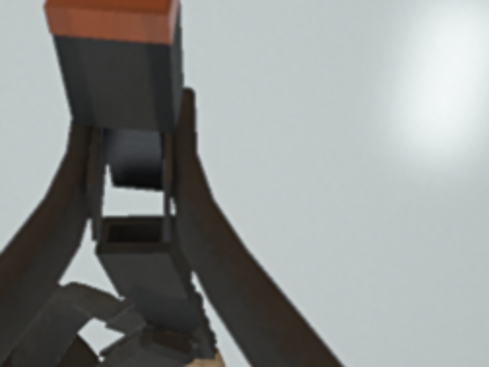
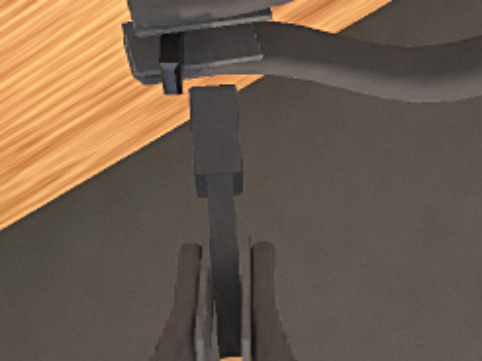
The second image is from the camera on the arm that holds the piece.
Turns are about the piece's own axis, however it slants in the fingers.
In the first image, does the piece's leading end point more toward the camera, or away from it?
toward
